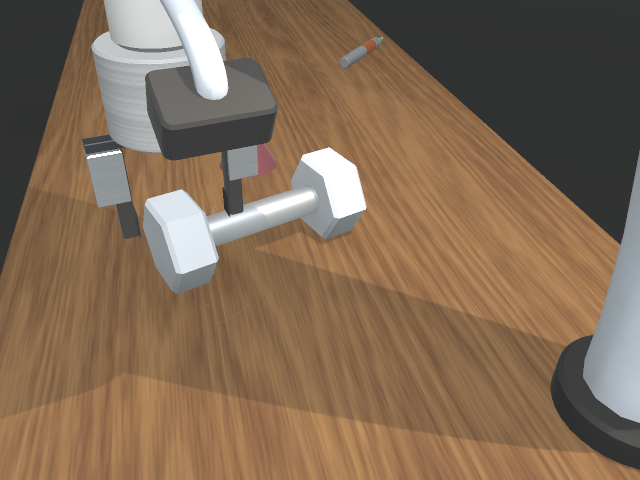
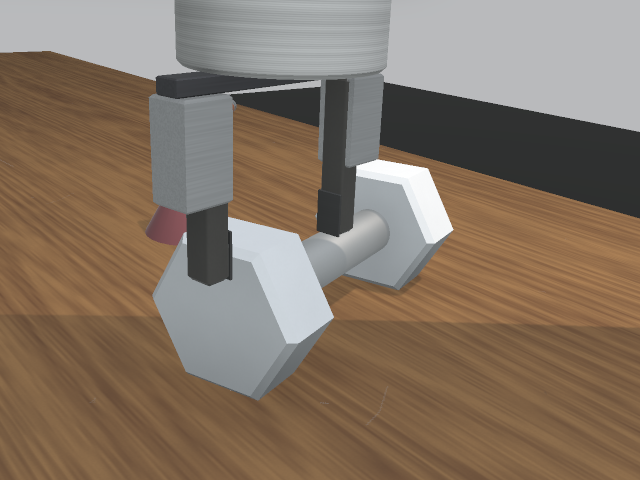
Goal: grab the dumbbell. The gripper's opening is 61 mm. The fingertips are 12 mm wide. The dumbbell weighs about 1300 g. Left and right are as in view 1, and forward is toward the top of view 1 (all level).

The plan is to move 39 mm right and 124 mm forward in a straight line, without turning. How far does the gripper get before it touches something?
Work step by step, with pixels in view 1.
Path of the gripper's tip: (184, 222) to (255, 143)
Height above the table: 60 mm to 60 mm
After 18 mm, a finger hits the dumbbell at (151, 214).
Answer: About 18 mm
